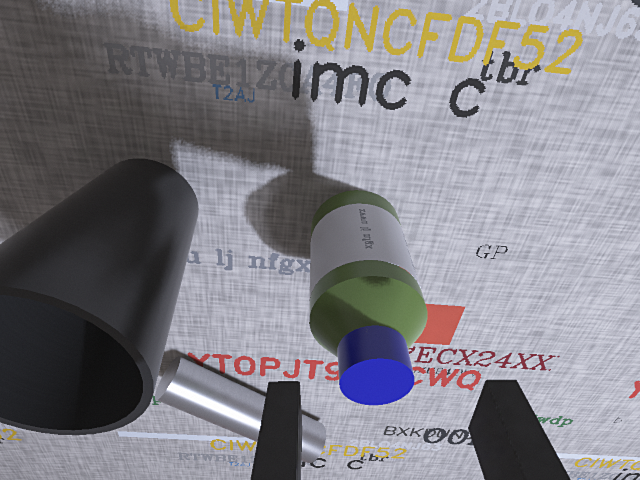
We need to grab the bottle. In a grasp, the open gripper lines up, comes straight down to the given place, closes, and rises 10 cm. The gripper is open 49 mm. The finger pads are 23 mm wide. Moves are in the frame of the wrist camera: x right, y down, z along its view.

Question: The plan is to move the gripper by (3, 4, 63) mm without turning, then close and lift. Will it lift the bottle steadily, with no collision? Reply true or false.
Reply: true

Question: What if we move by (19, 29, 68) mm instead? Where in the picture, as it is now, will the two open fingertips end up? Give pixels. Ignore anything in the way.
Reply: (350, 409) and (459, 408)
